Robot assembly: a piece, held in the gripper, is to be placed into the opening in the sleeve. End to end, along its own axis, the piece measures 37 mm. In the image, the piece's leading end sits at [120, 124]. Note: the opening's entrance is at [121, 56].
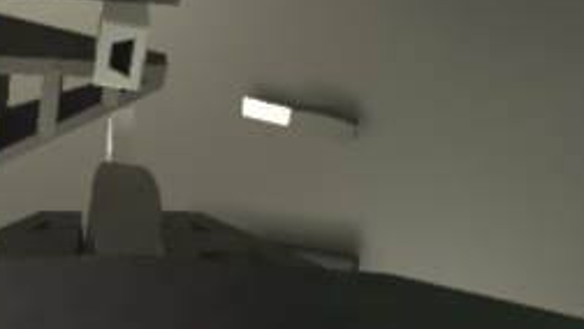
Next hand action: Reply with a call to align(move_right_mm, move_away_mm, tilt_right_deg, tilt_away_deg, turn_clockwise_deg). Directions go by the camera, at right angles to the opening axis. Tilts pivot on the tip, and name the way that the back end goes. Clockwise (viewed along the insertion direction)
align(0.2, 0.0, 0, 0, 0)
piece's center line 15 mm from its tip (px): [120, 180]
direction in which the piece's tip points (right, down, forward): [0.00, -0.56, 0.83]
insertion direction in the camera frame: [0.00, -0.56, 0.83]
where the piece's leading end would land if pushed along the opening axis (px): [120, 56]
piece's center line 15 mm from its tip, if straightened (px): [120, 180]
